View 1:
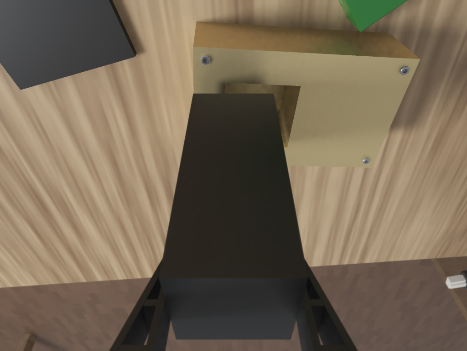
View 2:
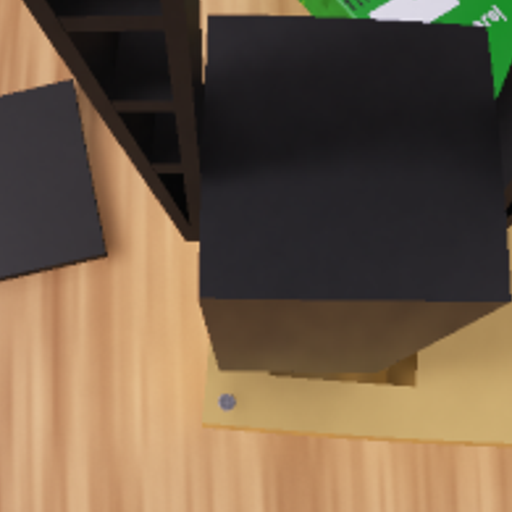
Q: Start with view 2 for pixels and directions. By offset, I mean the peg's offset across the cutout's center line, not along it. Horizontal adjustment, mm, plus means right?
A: 13.4 mm
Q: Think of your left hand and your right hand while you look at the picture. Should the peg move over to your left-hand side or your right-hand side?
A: It should move over to the right-hand side.
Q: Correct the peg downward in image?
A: Yes
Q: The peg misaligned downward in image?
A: No
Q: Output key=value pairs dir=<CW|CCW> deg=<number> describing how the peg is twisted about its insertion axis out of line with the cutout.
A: dir=CCW deg=4
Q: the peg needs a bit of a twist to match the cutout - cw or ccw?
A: cw
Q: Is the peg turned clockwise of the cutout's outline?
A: No.
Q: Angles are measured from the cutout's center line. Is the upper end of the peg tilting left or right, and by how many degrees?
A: Left, 3 degrees
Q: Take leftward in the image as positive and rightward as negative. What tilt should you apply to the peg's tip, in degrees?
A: 3°
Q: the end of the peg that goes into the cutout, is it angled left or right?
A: right
